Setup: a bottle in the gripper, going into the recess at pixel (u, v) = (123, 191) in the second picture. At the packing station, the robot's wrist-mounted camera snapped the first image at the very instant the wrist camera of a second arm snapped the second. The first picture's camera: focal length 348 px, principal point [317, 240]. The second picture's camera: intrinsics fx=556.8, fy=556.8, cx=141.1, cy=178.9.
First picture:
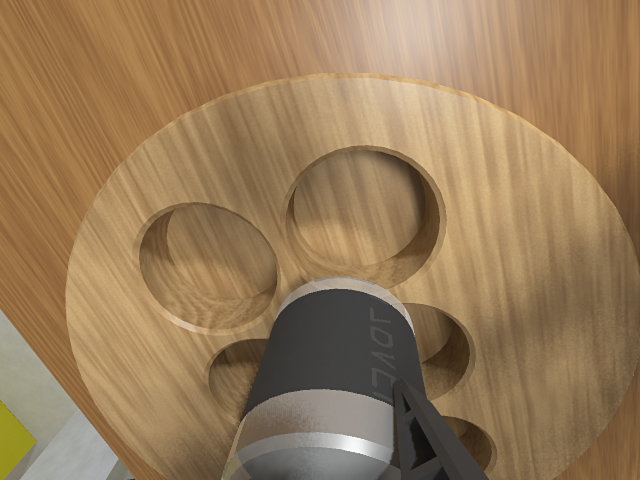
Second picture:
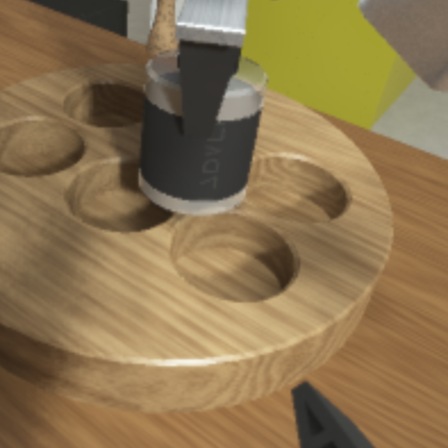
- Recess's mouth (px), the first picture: [403, 362]
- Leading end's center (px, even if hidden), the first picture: [343, 331]
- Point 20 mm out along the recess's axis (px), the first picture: [410, 396]
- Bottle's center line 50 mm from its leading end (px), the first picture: [334, 448]
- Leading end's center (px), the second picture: [191, 185]
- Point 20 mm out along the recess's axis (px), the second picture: [124, 162]
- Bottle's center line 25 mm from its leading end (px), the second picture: [196, 145]
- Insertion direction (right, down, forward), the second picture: [-0.06, 0.79, 0.61]
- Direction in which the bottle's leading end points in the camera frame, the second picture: [-0.06, 0.84, 0.55]
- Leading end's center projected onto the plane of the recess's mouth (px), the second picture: [189, 198]
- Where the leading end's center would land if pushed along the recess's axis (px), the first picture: [343, 318]
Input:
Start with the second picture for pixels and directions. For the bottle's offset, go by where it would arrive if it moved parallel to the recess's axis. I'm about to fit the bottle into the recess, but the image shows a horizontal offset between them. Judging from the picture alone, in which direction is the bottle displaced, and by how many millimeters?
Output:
Right, 36 mm.
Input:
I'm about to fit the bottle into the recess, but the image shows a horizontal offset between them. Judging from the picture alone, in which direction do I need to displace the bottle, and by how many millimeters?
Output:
Left, 36 mm.
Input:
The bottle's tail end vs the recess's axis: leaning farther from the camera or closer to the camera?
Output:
Farther
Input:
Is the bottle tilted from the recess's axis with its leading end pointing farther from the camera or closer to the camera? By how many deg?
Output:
Closer, 4.4°
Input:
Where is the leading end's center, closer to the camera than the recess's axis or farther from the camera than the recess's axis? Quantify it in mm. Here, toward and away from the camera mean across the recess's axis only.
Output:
0 mm
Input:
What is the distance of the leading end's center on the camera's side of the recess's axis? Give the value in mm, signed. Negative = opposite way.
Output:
0
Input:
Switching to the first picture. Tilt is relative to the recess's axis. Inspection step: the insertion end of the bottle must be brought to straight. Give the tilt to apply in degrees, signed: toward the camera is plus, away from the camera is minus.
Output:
-3.0°
